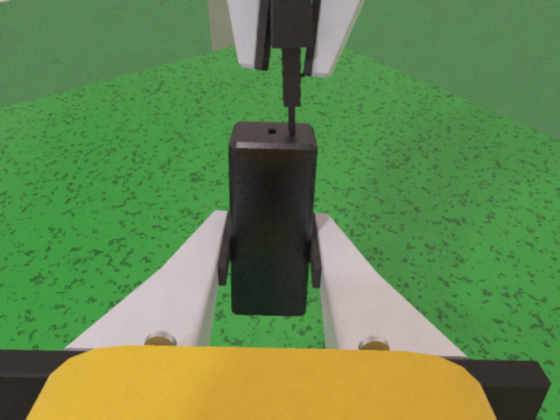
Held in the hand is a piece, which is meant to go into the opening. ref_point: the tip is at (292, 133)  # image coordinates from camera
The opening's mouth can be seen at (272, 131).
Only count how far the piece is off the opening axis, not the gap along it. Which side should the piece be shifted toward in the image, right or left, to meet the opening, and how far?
Left, 5.0 mm
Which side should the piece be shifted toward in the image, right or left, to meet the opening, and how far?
Left, 5.0 mm
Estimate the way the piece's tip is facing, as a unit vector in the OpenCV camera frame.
[0.03, 0.87, 0.50]
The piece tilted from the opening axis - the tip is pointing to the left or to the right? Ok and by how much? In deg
3° right
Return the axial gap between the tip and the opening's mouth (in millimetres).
0.3
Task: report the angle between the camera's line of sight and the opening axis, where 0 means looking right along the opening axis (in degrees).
73
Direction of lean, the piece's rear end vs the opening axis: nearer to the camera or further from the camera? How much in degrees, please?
3° nearer
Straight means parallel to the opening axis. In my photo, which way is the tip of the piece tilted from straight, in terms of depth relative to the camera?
Away from the camera
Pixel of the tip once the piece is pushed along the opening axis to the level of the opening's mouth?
(292, 134)
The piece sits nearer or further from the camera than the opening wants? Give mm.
Nearer, 2.1 mm.
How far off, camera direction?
2.1 mm too close to the camera.
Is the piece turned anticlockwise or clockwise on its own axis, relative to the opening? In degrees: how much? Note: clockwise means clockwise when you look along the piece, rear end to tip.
3° anticlockwise
